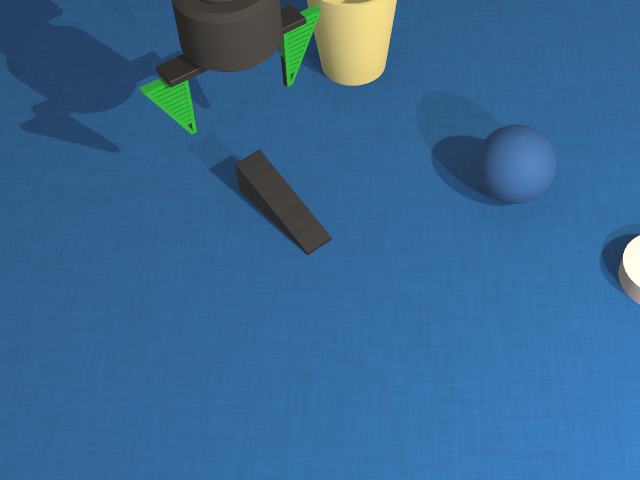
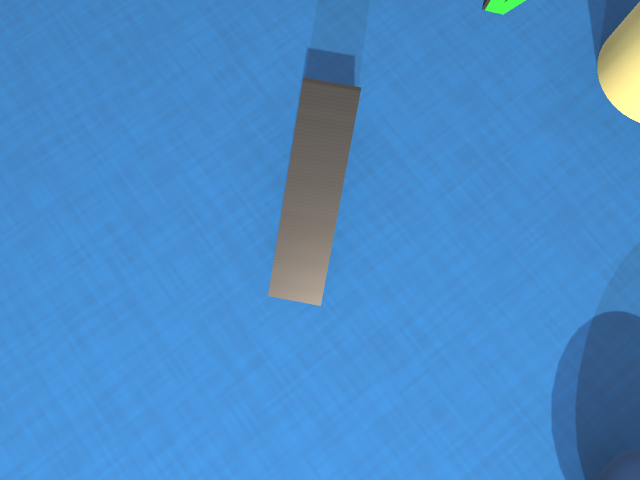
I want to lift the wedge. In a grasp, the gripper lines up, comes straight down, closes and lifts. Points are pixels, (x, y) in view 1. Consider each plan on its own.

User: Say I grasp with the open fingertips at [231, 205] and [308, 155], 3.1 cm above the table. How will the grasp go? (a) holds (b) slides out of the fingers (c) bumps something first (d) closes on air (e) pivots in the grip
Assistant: d

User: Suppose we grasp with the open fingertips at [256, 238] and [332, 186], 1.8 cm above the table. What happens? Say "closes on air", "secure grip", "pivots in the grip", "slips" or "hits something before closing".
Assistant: closes on air

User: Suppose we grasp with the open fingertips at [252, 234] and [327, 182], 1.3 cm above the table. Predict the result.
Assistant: It's held firmly, and lifts cleanly.

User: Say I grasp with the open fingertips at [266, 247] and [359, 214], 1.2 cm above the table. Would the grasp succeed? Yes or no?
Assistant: No

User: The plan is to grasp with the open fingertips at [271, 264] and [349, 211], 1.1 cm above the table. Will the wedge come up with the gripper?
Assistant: No.

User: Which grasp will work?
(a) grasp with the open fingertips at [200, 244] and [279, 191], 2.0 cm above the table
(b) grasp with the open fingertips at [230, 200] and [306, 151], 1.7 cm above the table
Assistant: (b)

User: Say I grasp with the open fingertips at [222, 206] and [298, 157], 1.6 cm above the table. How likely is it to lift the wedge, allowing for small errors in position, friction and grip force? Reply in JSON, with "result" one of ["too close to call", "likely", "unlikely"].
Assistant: {"result": "likely"}

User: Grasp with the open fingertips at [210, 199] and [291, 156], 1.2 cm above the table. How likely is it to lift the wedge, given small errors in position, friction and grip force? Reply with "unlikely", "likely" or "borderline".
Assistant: likely
